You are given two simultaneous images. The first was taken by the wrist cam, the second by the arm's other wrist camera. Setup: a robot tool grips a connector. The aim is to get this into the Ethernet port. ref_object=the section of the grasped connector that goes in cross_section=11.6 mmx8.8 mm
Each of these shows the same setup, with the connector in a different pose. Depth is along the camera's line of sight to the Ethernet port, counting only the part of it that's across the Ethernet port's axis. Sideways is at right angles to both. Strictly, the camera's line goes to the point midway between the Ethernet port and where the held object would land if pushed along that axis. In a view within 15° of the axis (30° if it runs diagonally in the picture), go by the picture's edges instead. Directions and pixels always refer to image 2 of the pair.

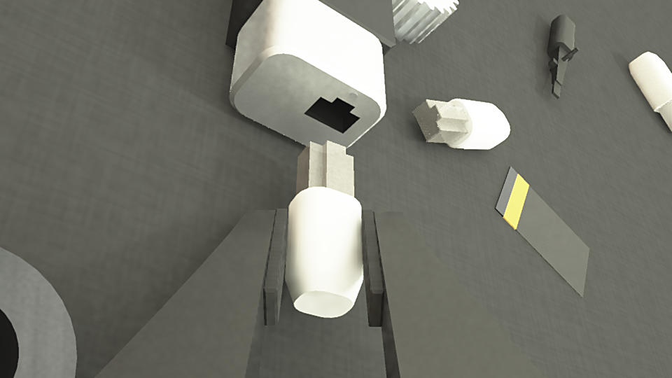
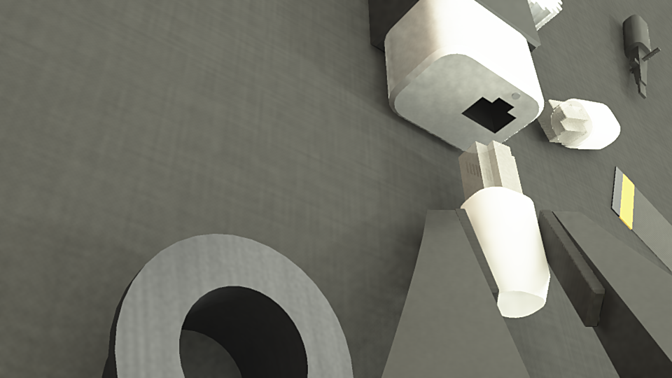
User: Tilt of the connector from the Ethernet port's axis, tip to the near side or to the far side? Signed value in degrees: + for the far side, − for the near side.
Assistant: 0

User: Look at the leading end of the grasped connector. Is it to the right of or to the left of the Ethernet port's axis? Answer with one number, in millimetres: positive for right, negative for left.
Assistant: -2.5
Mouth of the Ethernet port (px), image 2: (488, 115)
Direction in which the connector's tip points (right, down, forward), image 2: [0.00, -0.78, 0.63]
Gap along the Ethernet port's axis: 10.3 mm

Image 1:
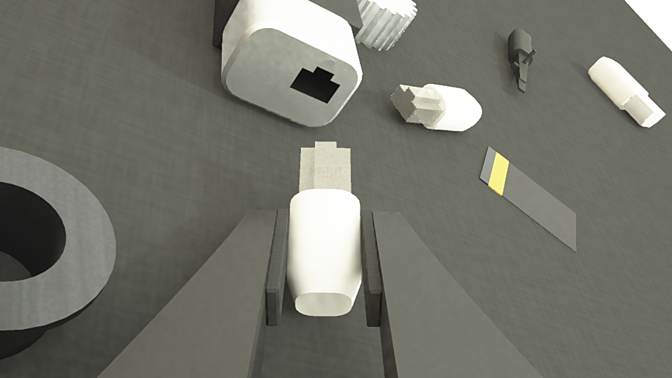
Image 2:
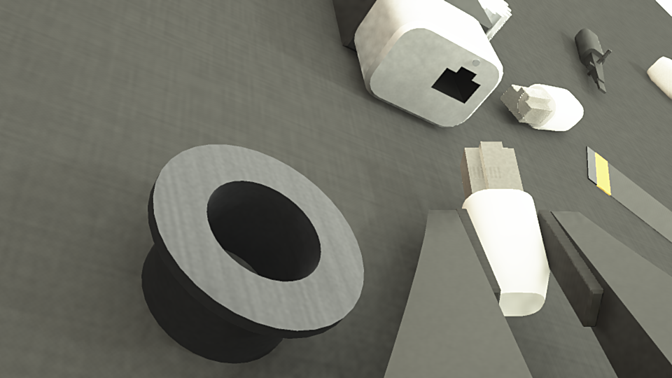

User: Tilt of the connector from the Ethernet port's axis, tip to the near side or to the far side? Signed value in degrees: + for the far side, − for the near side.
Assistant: -5
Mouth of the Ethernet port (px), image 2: (455, 86)
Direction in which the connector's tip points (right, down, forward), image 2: [0.00, -0.78, 0.63]
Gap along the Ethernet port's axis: 29.9 mm
